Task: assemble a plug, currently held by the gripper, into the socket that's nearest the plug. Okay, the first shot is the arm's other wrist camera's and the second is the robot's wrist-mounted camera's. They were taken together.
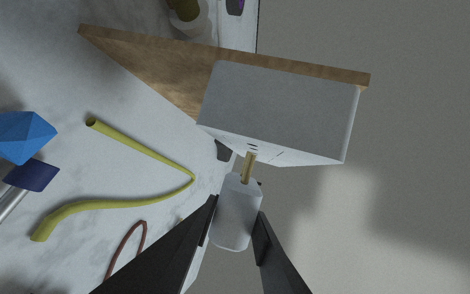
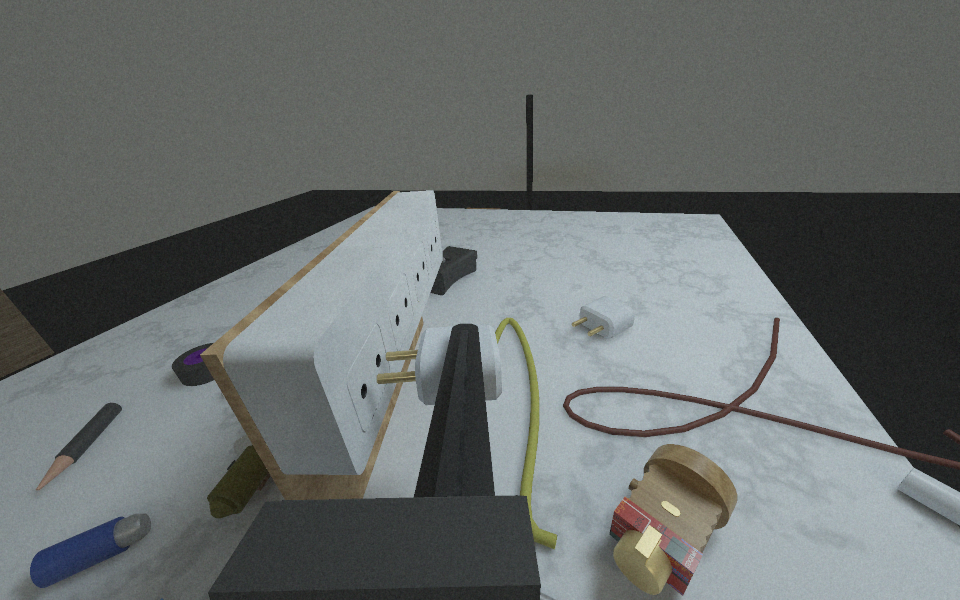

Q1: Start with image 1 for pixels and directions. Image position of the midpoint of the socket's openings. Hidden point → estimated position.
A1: [252, 147]

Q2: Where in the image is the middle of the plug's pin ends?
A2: [251, 152]

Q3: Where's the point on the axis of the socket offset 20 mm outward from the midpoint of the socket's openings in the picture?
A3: [243, 180]

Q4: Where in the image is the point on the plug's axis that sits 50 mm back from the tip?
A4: [228, 230]

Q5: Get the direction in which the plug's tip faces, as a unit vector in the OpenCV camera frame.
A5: [0.28, -0.96, -0.04]

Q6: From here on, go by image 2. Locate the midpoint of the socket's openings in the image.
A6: [371, 375]

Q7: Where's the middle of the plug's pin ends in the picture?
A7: [382, 367]

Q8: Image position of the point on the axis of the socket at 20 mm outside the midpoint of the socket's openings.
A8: [417, 374]

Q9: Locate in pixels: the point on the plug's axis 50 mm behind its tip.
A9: [494, 358]

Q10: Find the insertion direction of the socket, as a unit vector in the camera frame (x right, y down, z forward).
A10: [-1.00, 0.04, 0.08]

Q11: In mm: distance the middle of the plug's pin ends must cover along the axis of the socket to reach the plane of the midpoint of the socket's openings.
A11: 2.9 mm

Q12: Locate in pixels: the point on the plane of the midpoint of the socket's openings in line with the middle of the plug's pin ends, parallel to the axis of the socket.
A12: [375, 367]

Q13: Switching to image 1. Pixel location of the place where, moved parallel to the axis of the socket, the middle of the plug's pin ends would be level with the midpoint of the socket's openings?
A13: [252, 148]

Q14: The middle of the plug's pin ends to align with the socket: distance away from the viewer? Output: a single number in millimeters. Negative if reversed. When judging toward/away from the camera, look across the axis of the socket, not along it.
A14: -5.4

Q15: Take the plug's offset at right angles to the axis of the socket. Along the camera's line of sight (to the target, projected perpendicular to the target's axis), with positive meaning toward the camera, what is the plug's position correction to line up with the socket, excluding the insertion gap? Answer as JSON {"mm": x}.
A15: {"mm": 5.4}

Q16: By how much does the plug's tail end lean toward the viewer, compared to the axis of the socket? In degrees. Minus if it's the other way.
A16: -6.7

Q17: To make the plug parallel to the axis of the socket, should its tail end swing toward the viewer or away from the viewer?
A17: toward

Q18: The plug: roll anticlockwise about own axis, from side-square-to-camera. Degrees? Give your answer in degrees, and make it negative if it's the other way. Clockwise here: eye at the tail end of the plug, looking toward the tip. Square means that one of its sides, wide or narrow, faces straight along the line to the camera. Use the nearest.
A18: -5.7

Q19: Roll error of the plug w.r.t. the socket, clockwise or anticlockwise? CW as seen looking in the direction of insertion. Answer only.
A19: clockwise

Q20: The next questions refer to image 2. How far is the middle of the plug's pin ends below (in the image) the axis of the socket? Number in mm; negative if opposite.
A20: -3.3

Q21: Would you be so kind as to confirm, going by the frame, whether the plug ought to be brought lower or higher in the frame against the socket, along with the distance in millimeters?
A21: Lower, 3.3 mm
